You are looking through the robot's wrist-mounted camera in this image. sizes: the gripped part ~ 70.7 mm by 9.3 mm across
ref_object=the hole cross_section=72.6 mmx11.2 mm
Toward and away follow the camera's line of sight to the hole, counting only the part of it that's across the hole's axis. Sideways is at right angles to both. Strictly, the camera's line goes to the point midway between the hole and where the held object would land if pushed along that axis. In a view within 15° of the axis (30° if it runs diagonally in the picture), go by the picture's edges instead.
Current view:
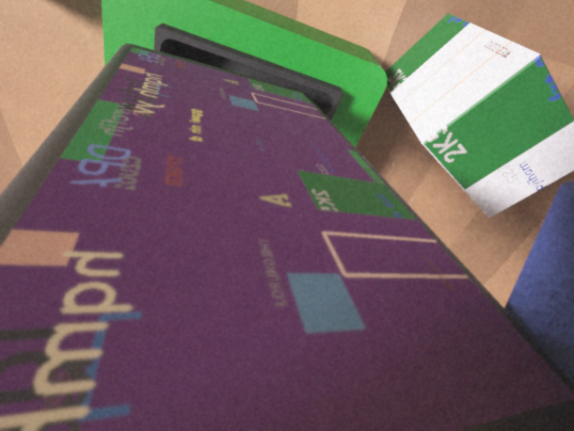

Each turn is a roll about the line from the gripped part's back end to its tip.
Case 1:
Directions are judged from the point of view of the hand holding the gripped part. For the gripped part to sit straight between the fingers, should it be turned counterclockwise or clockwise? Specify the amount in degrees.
Counterclockwise, 20°
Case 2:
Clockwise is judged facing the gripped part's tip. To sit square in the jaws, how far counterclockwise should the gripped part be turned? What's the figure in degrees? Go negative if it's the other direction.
-20
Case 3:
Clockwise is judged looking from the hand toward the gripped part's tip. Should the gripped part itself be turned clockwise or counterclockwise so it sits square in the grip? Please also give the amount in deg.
Counterclockwise, 20°
